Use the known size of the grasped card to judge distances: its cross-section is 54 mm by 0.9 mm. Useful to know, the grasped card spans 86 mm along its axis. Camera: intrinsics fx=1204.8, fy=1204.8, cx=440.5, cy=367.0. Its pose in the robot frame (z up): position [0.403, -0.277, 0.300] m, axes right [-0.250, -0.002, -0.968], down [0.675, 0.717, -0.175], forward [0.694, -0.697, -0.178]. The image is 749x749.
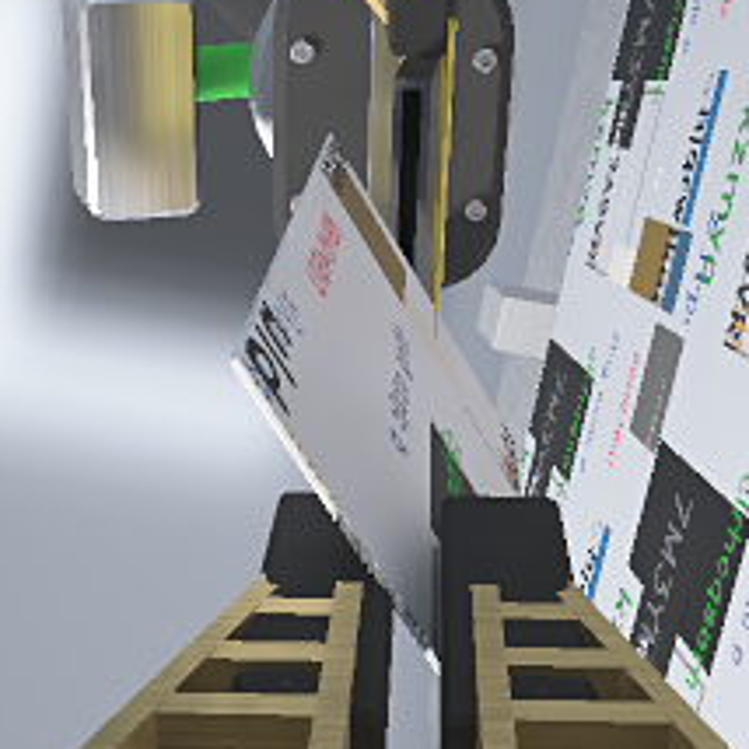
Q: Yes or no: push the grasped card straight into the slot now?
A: No. Tilt the grasped card's back end 2 degrees left and 2 degrees away from the camera, pivoting on its tip. Twist it 32 degrees clockwise, as seen from its back end. Move the grasped card 3.5 mm left and 0.9 mm toward the camera. Then push it straight in.
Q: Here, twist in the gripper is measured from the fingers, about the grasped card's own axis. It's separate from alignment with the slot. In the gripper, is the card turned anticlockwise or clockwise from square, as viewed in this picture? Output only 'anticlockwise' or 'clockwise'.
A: anticlockwise
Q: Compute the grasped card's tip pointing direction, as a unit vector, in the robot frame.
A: [0.40, -0.91, -0.10]
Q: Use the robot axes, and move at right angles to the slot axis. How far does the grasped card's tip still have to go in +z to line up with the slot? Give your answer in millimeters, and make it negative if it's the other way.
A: +3.5
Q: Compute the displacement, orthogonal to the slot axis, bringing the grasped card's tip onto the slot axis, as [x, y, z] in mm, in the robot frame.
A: [-0.5, -0.7, 3.5]
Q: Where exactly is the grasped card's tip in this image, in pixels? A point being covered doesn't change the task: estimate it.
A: [425, 297]
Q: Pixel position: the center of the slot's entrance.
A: [404, 278]
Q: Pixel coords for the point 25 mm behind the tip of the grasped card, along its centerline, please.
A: [423, 358]
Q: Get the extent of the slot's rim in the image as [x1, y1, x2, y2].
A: [388, 88, 422, 446]
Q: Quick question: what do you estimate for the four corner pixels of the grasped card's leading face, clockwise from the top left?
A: [332, 146], [337, 143], [509, 434], [504, 437]
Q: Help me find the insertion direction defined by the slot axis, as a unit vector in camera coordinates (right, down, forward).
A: [0.04, -0.39, 0.92]
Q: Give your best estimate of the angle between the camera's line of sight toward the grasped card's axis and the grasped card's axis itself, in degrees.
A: 18
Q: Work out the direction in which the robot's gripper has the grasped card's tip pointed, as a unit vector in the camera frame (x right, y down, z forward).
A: [0.00, -0.37, 0.93]
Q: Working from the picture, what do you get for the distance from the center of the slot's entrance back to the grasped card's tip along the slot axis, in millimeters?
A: 3.7
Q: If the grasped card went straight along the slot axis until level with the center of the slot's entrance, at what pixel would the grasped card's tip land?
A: [426, 288]
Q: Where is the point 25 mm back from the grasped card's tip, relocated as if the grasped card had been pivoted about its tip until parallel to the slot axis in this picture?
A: [413, 364]
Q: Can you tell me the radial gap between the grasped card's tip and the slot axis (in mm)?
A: 3.6
